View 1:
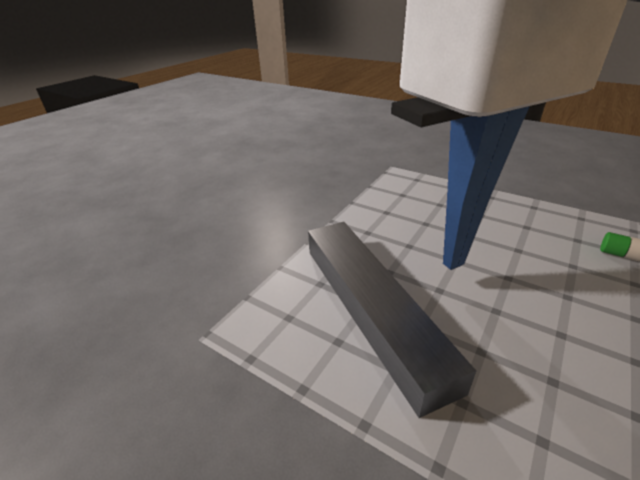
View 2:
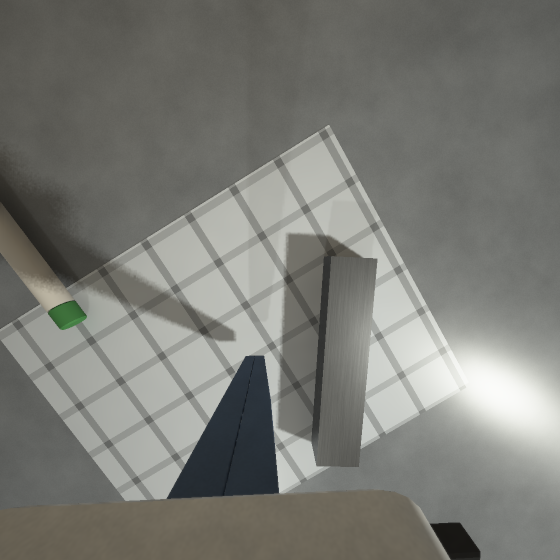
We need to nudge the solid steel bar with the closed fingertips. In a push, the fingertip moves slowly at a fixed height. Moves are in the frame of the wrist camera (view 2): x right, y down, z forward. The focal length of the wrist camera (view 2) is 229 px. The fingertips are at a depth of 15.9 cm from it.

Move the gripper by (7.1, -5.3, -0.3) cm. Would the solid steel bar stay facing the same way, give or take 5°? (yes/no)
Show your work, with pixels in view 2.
The push goes from (255, 359) to (358, 284).
In view 2, it goes mostly right.
The center of mass is at (341, 359).
The push's line passes above the center of mass.
Pushing right, above the center of mass, turns it clockwise.
Answer: no

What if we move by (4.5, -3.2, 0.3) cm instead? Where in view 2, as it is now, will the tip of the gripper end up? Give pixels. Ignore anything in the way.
(319, 313)
